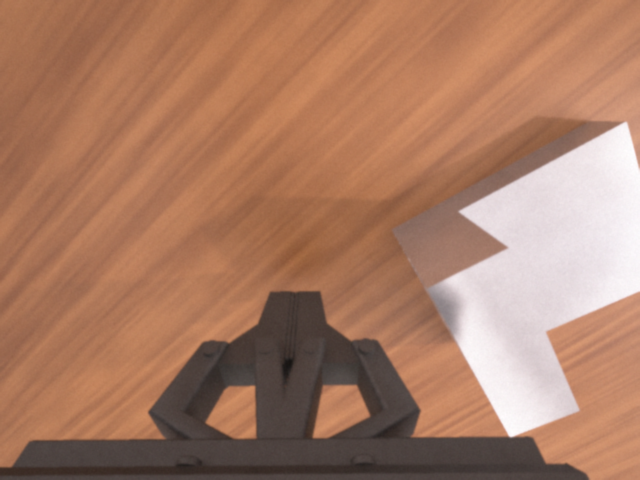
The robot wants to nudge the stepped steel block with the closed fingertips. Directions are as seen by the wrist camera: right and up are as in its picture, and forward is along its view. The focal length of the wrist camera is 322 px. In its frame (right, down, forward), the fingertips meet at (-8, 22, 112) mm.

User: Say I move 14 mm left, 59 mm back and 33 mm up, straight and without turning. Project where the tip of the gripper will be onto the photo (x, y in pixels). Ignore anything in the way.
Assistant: (187, 174)

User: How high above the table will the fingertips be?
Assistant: 56 mm

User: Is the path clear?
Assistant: Yes.

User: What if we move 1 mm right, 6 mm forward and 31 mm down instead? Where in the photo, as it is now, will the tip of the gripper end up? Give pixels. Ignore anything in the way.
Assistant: (300, 384)
